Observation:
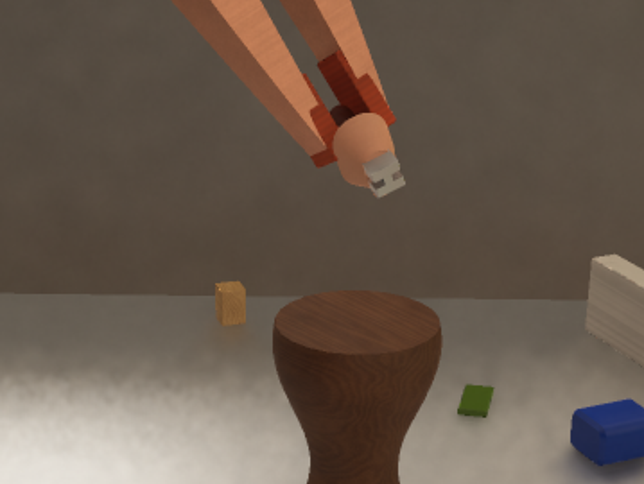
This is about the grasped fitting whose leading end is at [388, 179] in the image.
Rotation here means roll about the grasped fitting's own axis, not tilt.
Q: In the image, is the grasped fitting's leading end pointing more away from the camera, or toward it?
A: Toward
